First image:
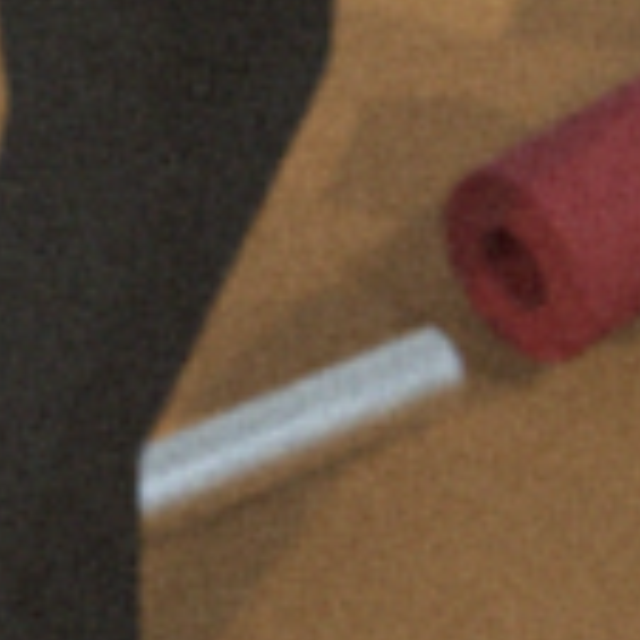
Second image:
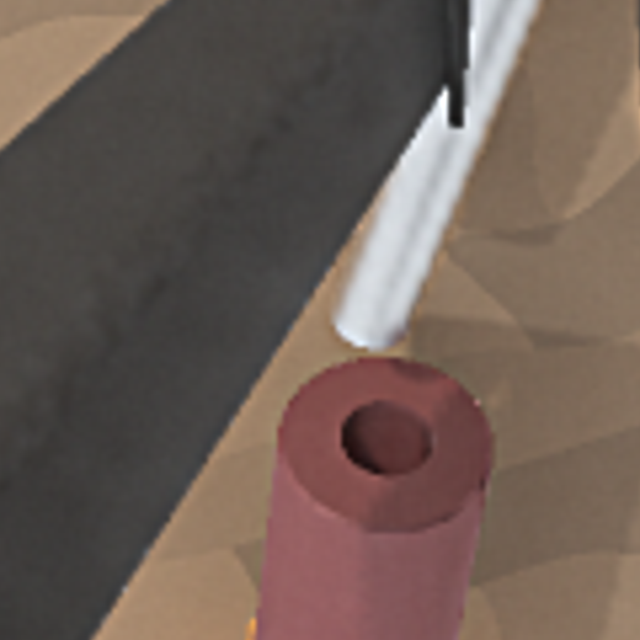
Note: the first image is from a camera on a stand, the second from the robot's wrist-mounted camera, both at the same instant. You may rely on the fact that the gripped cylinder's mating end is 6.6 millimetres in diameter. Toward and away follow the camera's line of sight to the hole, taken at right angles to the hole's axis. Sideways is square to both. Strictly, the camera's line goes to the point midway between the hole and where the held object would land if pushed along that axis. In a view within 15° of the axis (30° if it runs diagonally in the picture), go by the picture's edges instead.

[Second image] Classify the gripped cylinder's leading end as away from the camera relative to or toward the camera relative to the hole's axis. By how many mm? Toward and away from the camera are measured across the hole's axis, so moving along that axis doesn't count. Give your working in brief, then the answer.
The second image: tip at (366, 322), hole at (387, 437)
The first image: tip at (449, 363), hole at (514, 269)
Let g be the gap along the axis, d the offset away from the second image's camera, and s the offset to the right in the second image
s ≈ -3.0 mm
In the second image it looks 8.3 mm out along the axis: 0.65 g + 0.76 d + 0.01 s = 8.3
In the first image it looks 3.8 mm across the axis (down is positive): 0.66 d - 0.75 s = 3.8
Solving: g = 10.1 mm, d = 2.3 mm
Final answer: away, 2.3 mm
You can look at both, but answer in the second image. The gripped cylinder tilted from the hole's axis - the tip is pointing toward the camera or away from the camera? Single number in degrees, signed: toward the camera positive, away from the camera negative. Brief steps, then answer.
If it were straight, the gripped cylinder would be seen about 44° from end-on
It's seen about 44° from end-on
Its back end leans 44 - 44 = 0°
Final answer: 0
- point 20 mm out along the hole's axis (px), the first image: (331, 379)
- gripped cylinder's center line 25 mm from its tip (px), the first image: (176, 479)
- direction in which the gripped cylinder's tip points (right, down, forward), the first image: [0.77, -0.29, 0.57]
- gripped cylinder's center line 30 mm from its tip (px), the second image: (478, 40)
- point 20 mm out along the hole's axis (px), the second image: (415, 256)
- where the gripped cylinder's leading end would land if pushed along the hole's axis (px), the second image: (354, 410)
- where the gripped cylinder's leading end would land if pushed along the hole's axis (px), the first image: (539, 308)
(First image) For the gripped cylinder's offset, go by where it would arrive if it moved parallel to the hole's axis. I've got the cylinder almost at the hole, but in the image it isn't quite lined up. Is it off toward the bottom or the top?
bottom
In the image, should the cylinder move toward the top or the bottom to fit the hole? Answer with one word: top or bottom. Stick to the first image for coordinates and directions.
top
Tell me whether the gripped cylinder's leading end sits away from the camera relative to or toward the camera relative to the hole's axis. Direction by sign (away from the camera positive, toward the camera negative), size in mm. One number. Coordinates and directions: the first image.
-0.2
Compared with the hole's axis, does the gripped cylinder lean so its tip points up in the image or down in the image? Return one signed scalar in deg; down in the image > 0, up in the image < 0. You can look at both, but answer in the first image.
8
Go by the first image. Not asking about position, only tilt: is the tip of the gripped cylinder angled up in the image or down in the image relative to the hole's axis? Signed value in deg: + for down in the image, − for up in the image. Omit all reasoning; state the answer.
8
